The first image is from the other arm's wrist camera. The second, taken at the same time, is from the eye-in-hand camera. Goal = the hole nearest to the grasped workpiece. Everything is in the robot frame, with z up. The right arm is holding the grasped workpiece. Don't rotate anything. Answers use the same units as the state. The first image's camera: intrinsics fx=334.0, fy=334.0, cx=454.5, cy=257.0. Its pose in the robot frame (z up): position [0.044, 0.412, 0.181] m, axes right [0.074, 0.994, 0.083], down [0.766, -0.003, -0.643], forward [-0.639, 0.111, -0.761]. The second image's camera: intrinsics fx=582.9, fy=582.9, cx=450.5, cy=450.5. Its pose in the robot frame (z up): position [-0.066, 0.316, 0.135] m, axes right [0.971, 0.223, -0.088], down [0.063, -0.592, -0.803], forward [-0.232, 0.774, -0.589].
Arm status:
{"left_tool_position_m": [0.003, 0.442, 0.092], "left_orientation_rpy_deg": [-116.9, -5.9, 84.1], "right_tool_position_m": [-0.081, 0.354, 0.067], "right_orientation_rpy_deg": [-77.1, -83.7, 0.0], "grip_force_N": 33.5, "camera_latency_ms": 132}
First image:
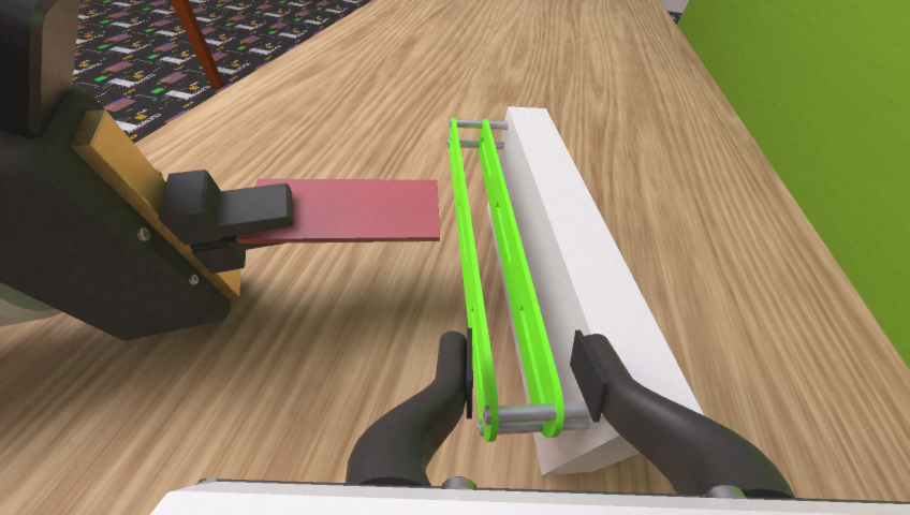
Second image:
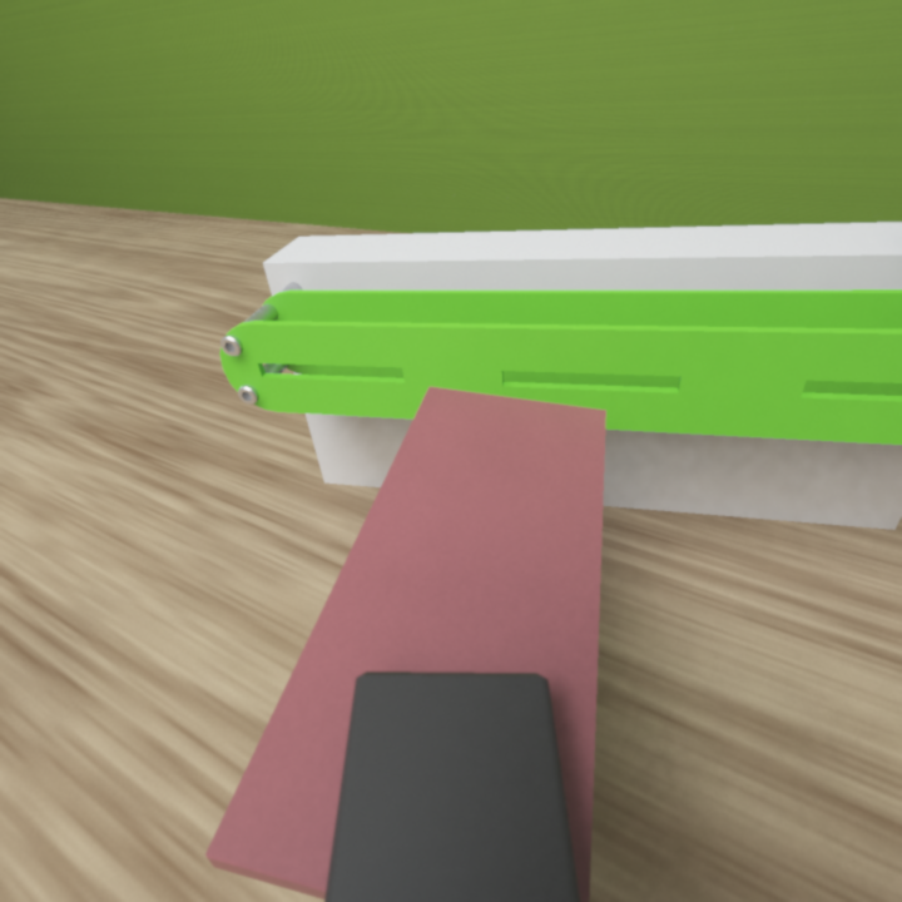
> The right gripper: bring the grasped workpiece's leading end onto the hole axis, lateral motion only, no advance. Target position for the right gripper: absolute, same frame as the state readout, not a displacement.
[-0.066, 0.354, 0.067]

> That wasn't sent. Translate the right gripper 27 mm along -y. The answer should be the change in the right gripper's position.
[0.000, -0.027, 0.000]
